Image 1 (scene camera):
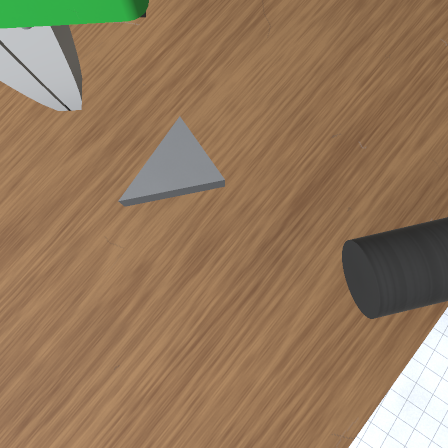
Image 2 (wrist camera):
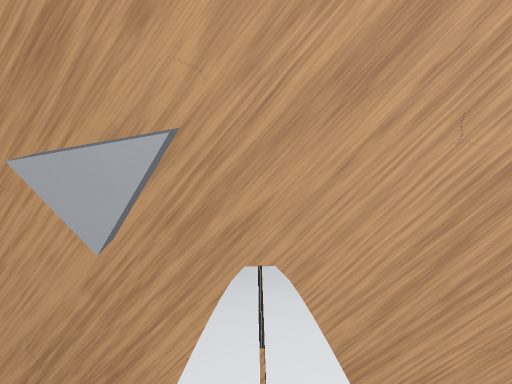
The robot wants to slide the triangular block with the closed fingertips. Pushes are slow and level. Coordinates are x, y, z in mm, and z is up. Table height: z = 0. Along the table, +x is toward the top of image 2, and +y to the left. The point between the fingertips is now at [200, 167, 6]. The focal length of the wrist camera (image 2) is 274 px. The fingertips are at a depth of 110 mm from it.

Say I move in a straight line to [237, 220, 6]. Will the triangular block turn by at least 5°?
No

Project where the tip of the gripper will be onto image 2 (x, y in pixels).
[110, 188]

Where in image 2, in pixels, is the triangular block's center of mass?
[99, 181]

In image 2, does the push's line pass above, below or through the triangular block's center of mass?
Through it
